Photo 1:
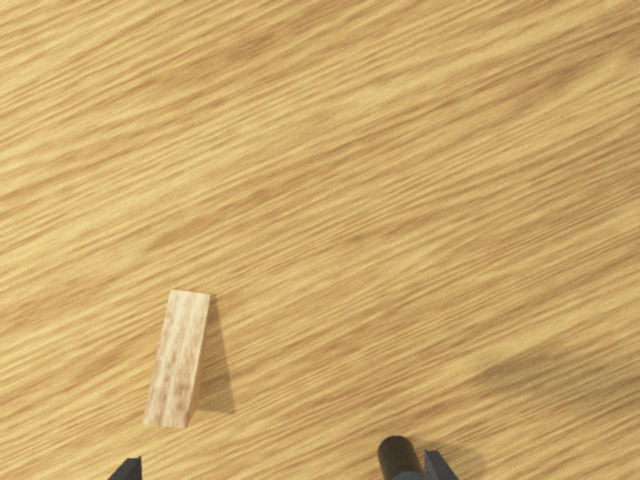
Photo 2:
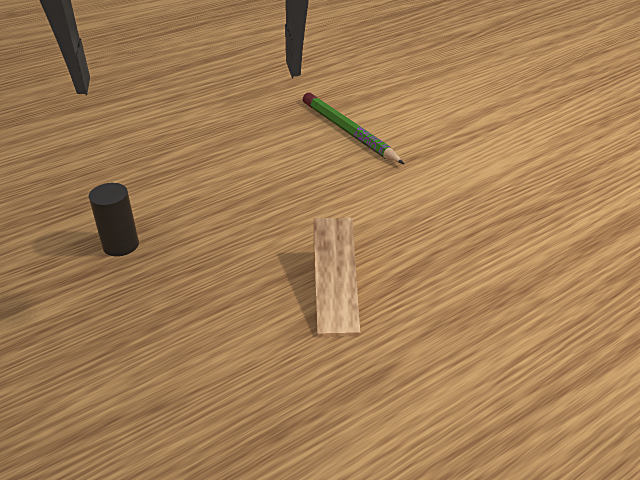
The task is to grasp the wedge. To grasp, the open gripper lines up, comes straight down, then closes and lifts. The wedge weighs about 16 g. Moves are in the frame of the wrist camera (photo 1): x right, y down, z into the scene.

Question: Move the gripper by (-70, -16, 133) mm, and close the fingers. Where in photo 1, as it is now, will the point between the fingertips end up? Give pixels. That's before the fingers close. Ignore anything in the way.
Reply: (180, 339)

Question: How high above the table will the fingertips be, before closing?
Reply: 8 mm

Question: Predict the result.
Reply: It's held firmly, and lifts cleanly.

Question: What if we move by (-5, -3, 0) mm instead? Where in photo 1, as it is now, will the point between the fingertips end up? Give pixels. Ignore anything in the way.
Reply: (268, 469)

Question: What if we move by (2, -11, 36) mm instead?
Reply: (295, 403)

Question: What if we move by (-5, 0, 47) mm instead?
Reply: (280, 421)

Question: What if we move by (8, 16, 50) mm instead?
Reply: (313, 459)

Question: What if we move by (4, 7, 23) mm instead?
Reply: (299, 468)
